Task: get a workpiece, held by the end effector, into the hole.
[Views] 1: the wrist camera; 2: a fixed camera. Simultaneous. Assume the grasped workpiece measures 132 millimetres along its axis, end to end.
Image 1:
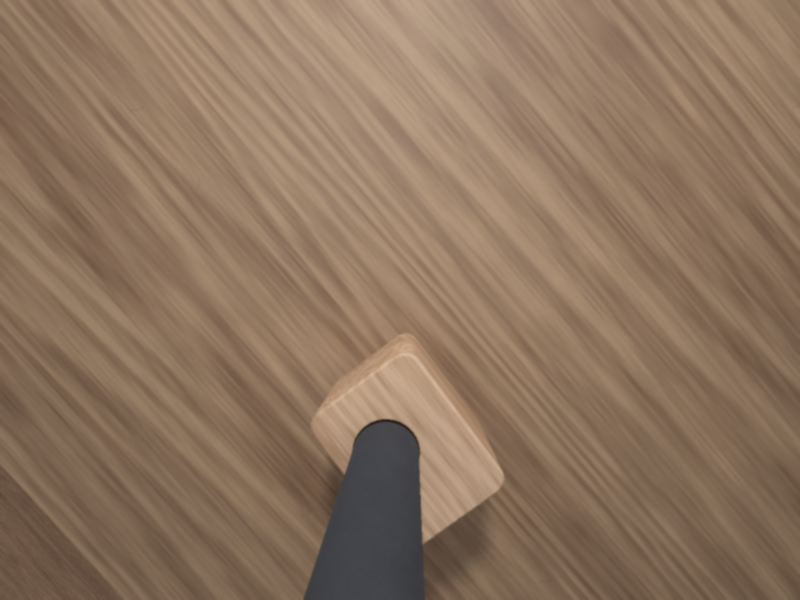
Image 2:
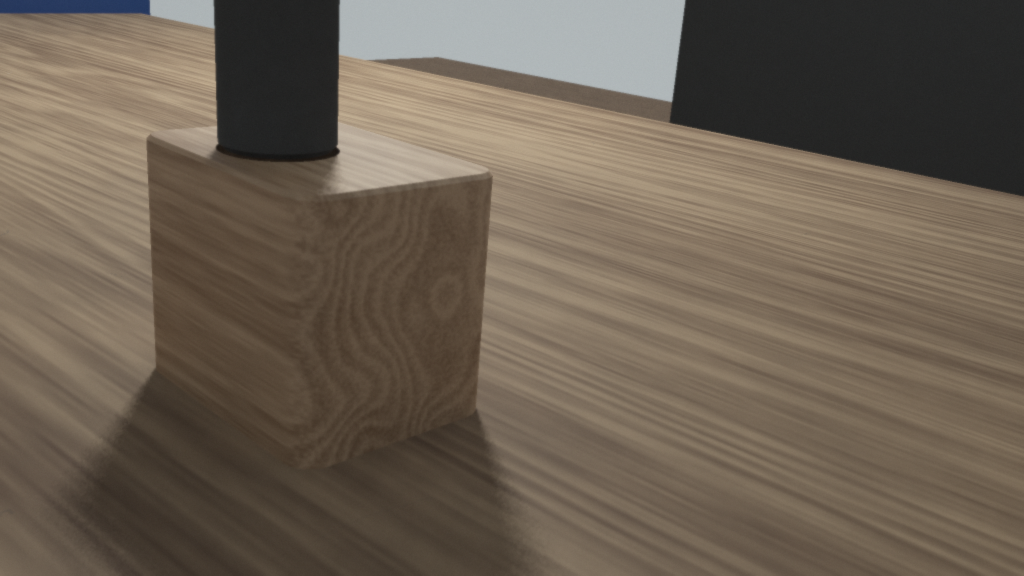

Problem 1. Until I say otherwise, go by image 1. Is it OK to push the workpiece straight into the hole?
Yes. It's lined up and straight, so guide it straight in.
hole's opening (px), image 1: (386, 452)
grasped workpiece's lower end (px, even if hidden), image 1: (386, 453)
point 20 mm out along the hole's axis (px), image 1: (383, 470)
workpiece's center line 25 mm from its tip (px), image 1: (382, 477)
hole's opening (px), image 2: (278, 148)
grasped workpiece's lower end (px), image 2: (278, 147)
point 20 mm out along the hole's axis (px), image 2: (278, 72)
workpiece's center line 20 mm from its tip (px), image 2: (278, 71)
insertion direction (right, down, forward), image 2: [-0.08, 0.94, 0.33]
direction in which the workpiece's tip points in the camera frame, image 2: [-0.07, 0.94, 0.33]
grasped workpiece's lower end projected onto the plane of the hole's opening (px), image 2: (278, 148)
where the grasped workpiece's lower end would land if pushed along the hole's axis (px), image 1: (386, 452)
